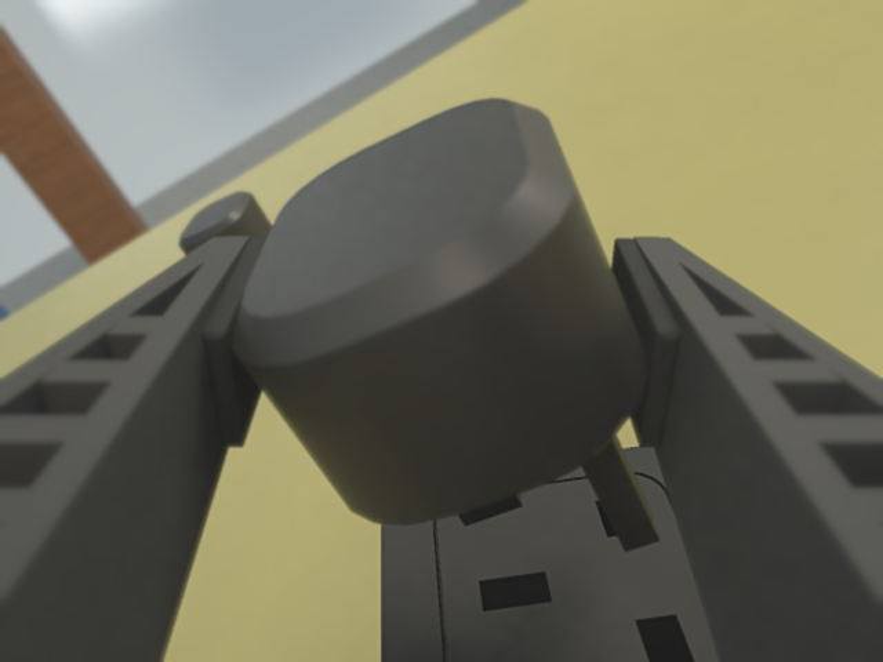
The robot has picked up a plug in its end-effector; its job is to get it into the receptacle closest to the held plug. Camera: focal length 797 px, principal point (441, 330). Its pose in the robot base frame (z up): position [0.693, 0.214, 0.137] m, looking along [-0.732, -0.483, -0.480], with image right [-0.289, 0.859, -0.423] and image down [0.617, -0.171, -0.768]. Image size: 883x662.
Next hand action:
Swing the plug's back end 18 degrees right, pivoting on its tip. Roll it 4 degrees counterclockwise, as seen from its back end. Shift the plug 1.9 mm right and 1.8 mm toward the camera. Then guide it straight in.
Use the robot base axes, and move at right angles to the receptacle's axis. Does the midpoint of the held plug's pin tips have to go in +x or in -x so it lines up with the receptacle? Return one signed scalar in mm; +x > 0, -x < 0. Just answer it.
1.3
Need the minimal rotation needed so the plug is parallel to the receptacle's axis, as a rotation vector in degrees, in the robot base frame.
[-17, -7, 0]
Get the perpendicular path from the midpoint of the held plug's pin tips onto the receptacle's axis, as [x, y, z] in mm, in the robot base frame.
[1.3, 2.3, -0.5]
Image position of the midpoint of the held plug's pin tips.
(548, 489)
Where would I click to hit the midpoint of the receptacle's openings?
(569, 583)
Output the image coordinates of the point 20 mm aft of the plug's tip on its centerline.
(484, 372)
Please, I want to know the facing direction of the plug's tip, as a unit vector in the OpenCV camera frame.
[0.43, 0.77, 0.47]
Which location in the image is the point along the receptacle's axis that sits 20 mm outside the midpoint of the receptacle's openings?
(562, 470)
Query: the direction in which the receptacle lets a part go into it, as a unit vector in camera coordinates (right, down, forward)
[0.13, 0.85, 0.51]
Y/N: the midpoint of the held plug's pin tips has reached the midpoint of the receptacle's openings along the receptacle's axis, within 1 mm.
No
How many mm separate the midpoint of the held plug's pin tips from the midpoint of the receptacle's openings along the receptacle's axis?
15.4 mm
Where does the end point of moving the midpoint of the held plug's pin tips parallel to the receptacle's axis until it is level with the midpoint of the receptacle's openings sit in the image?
(554, 573)
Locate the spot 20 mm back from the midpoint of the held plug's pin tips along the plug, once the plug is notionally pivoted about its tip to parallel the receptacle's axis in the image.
(537, 358)
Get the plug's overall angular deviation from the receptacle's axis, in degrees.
18 degrees
